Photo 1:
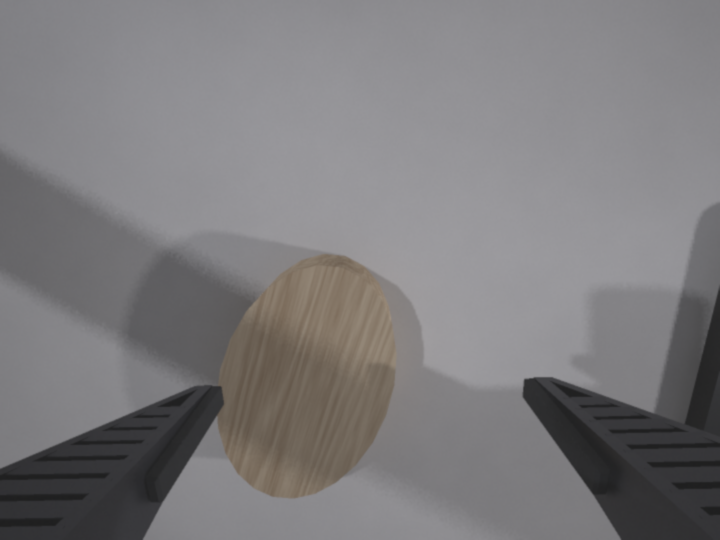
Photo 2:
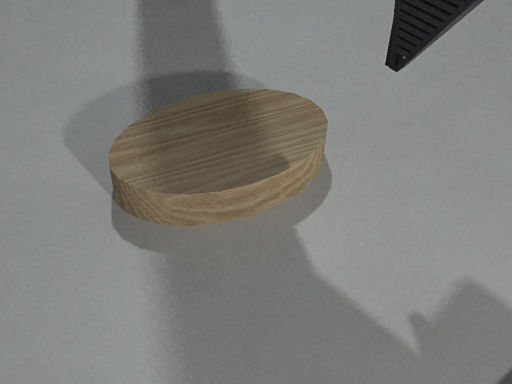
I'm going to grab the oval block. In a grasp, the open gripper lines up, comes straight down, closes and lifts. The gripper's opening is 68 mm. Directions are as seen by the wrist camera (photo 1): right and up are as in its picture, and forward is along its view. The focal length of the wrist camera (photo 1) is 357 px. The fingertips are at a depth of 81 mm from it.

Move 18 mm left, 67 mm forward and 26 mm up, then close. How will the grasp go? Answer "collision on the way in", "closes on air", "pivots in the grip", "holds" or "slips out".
slips out

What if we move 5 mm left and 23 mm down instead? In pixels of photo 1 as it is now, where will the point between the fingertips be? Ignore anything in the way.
(350, 490)

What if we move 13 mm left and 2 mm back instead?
(313, 393)

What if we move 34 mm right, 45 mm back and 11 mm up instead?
(719, 429)
